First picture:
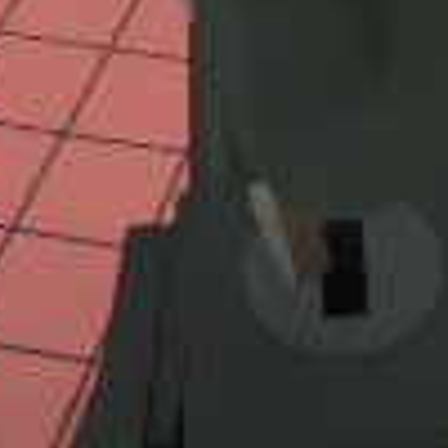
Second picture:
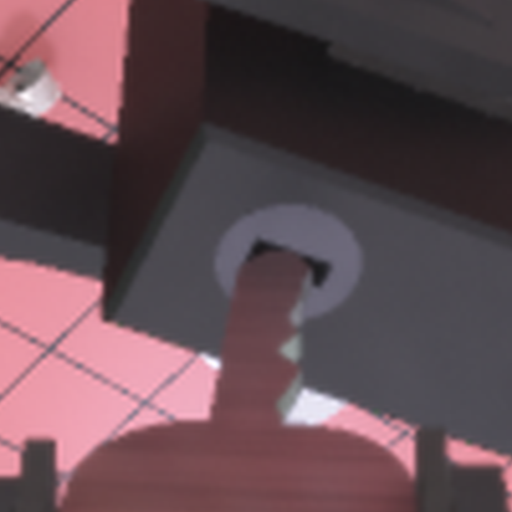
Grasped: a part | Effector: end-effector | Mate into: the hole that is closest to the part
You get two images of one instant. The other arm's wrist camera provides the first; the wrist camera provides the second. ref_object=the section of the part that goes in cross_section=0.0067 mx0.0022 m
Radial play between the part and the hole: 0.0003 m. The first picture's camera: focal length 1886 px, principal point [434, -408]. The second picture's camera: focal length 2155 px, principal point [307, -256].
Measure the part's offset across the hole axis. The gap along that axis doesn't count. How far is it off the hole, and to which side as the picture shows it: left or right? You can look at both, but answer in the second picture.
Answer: 0.6 mm to the left
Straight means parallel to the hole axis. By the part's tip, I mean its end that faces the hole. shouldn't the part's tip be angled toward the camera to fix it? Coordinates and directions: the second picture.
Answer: yes
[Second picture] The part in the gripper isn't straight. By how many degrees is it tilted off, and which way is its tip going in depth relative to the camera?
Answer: 9.9°, tip away from the camera
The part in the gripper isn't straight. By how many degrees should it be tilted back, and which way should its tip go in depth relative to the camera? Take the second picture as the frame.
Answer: 9.9°, tip toward the camera
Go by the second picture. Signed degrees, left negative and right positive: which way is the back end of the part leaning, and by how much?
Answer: -5.1°
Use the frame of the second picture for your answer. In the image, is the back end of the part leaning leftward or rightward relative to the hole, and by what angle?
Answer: Leftward, 5.1°
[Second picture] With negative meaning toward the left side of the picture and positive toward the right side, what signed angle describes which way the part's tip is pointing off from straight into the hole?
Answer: +5.1°
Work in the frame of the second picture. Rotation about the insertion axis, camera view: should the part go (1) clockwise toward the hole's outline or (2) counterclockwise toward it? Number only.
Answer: 1
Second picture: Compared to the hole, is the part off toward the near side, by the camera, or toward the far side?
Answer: Toward the near side, 3.5 mm.
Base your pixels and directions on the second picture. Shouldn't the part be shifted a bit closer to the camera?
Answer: No
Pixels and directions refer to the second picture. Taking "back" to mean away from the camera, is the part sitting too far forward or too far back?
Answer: too far forward
